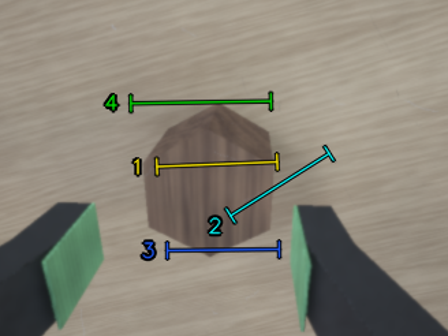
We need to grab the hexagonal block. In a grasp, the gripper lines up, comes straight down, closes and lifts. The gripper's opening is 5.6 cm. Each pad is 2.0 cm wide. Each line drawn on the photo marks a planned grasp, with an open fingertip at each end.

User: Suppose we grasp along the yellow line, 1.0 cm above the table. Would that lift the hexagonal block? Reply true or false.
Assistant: true
